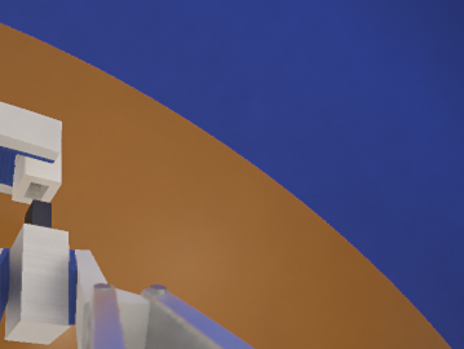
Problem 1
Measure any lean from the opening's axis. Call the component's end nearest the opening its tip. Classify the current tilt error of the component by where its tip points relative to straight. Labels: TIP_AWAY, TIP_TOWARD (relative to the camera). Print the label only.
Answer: TIP_AWAY
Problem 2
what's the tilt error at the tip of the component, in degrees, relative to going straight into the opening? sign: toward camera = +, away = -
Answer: -2.6°
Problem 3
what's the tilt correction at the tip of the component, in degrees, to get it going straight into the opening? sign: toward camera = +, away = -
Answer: +2.6°
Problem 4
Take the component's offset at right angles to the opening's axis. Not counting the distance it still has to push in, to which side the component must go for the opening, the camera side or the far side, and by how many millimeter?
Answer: To the far side, 3 mm.
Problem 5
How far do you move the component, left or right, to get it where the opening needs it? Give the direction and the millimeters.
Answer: 1 mm left
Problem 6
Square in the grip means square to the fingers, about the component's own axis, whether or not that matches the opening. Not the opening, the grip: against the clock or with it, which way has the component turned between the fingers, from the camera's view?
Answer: with
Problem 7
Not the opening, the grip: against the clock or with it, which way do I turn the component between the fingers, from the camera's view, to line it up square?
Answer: against
